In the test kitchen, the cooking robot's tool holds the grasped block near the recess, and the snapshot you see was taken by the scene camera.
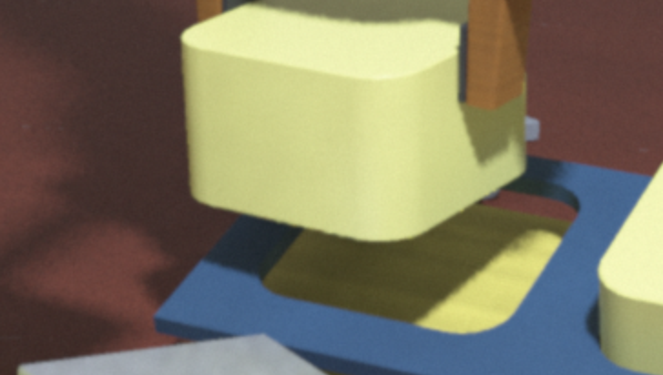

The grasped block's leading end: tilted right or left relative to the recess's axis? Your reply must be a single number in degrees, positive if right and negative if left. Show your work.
Leading end at (360, 179)
30 mm back along its center line: (355, 48)
If it were straight, that would be at (348, 61)
The difference has a component of 8.4 px right
At about 4.7 px/mm, that's 8.4 / 4.7 = 1.8 mm
Its back end leans asin(1.8 / 30) = 3° that way, so its leading end points left
So: -3
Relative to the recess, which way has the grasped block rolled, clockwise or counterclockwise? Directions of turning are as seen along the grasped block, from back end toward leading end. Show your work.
Across its leading end, its midline runs from (253, 156) to (473, 204)
Matched to the recess, that would run from (242, 163) to (483, 197)
So it's rolled about 9° clockwise
So: clockwise
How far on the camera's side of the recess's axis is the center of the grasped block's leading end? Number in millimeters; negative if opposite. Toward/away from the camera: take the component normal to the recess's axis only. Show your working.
Leading end at (360, 179), recess at (421, 238)
Gap along the axis ≈ 14.8 mm
Pushed straight in, it lands at (365, 235)
Its miss has a component of 7.9 px away from the camera
Scale that way ≈ 2.54 px/mm
Offset = 7.9 / 2.54 = 3.1 mm
So: -3.1
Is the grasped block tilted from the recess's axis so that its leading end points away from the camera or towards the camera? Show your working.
Leading end at (360, 179)
30 mm back along its center line: (355, 48)
If it were straight, that would be at (348, 61)
The difference has a component of 15.1 px away from the camera
At about 2.36 px/mm, that's 15.1 / 2.36 = 6.4 mm
Its back end leans asin(6.4 / 30) = 12° that way, so its leading end points towards the camera
So: towards
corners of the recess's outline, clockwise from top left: (356, 146), (594, 190), (494, 341), (240, 288)
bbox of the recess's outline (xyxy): [240, 146, 594, 341]
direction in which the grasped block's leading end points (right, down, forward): [0.02, 0.92, 0.40]
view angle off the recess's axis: 56°
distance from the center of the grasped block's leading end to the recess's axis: 12.6 mm
